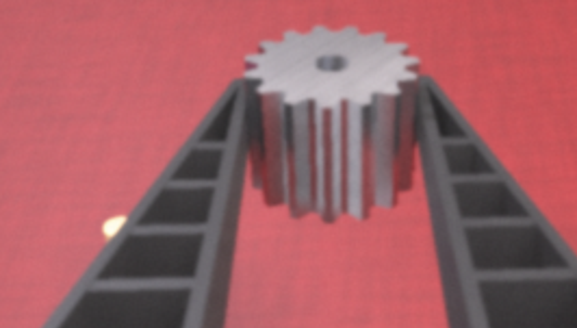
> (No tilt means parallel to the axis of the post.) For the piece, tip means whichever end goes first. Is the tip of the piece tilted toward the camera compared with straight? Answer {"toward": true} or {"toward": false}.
{"toward": false}

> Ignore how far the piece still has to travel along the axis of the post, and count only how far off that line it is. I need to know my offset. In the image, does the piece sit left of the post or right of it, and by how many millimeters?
Right of it, 38 mm

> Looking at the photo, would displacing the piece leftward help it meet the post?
Yes

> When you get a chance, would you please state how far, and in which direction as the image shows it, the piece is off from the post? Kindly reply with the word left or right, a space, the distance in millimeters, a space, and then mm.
right 38 mm

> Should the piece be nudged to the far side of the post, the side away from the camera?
No

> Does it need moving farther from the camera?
No.
